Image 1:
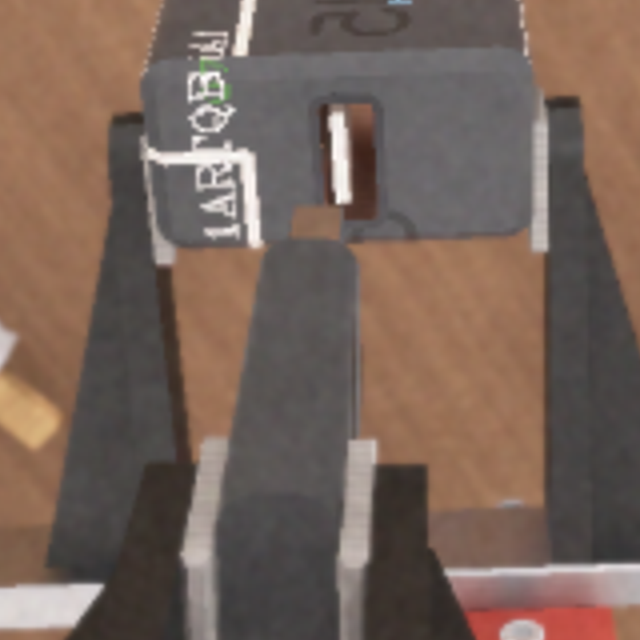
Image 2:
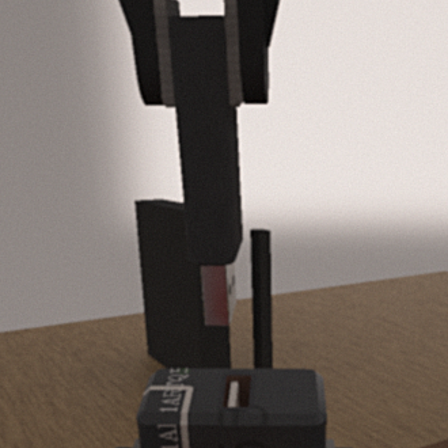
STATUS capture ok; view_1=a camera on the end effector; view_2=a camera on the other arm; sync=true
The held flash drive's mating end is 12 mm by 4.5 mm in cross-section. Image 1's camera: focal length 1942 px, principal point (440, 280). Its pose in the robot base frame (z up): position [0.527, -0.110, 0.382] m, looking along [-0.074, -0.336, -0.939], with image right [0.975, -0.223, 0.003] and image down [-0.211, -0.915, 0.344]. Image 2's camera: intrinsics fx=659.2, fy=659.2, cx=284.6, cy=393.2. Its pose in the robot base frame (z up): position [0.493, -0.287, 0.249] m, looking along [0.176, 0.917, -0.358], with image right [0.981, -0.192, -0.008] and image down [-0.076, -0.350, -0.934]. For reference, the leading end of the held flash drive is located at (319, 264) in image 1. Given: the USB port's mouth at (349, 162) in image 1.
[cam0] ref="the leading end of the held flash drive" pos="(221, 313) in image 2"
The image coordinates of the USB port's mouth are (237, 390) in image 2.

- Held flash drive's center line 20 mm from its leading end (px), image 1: (305, 381)
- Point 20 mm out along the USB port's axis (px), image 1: (344, 267)
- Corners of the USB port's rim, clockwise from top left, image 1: (318, 104), (372, 102), (378, 219), (326, 221)
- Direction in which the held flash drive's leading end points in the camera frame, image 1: [0.00, -0.47, 0.88]
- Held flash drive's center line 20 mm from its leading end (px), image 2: (214, 206)
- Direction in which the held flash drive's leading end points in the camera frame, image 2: [0.02, 0.87, 0.48]
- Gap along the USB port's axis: 17.7 mm
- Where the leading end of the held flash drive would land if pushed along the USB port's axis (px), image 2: (225, 393)
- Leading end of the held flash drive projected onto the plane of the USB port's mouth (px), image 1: (325, 172)
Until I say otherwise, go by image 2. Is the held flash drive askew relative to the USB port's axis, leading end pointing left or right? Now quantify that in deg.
Right, 0.9 degrees
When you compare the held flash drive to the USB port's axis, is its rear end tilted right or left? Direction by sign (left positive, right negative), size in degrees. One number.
0.9
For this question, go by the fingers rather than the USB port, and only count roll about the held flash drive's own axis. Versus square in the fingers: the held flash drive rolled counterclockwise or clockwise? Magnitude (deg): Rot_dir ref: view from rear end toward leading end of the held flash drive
0.0 degrees
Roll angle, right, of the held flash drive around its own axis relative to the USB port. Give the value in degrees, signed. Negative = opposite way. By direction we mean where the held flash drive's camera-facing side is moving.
-2.4
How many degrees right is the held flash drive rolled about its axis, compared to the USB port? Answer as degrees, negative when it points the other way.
-2.4
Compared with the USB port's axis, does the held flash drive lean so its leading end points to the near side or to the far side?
Near side
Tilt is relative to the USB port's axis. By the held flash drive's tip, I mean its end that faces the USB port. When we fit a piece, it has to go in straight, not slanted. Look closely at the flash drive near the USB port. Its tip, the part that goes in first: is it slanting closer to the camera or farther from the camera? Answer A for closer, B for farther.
A
